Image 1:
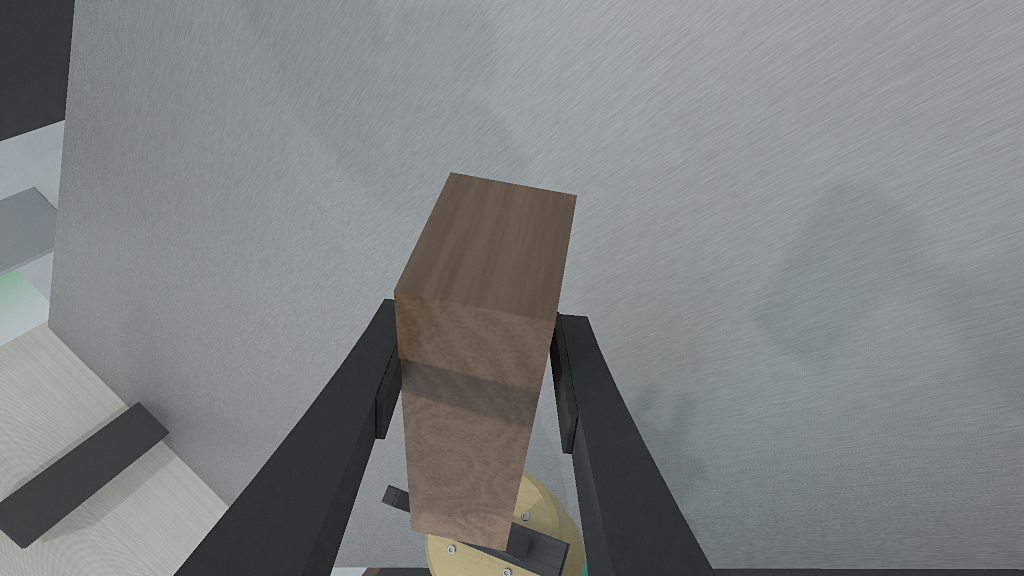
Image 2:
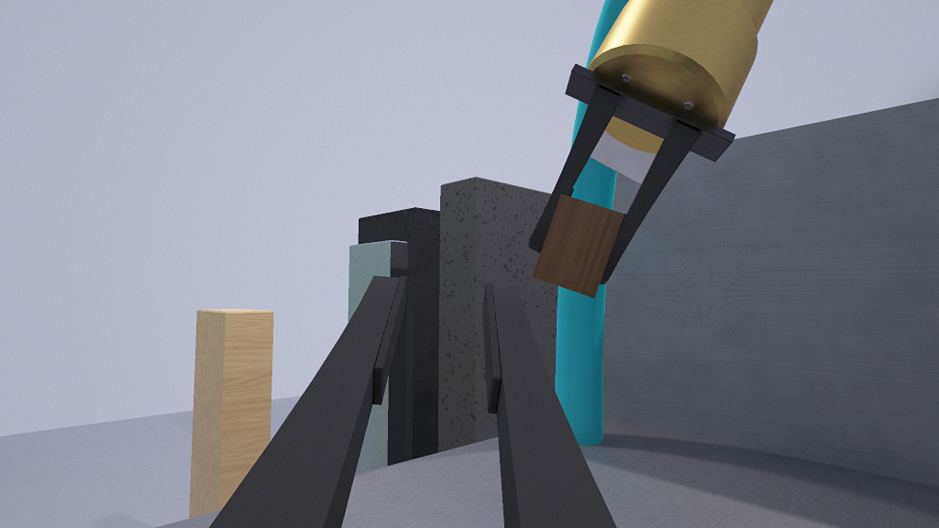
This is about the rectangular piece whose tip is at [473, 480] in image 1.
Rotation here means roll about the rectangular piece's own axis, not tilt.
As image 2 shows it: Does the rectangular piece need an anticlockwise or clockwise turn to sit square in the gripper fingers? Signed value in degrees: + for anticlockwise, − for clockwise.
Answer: -8
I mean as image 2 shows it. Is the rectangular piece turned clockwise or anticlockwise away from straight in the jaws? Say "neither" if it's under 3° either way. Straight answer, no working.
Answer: Anticlockwise
